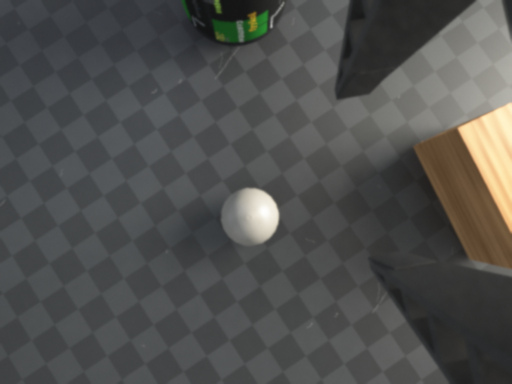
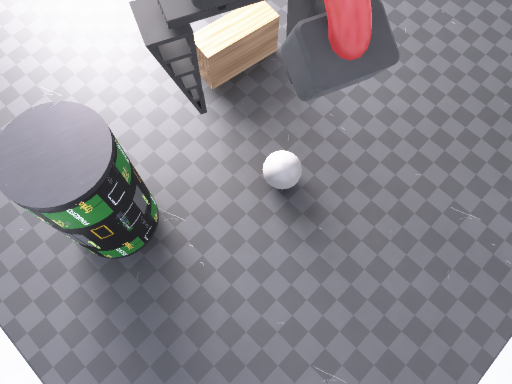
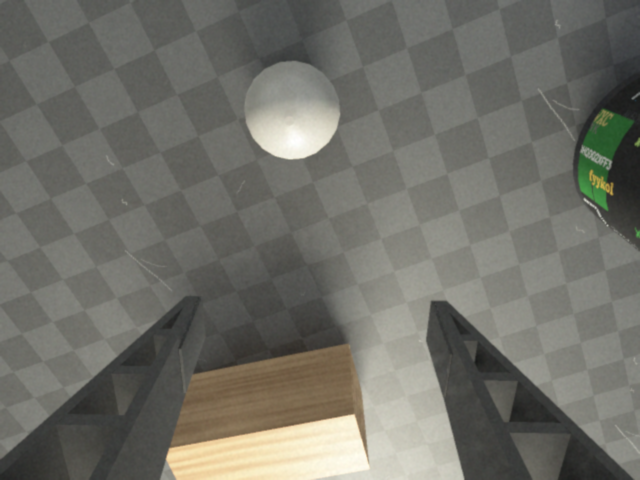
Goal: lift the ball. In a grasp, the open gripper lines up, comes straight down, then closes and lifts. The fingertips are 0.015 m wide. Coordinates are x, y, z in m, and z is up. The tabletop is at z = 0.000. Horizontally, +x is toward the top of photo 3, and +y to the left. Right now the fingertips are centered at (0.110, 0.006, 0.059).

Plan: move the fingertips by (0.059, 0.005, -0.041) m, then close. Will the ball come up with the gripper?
Yes.
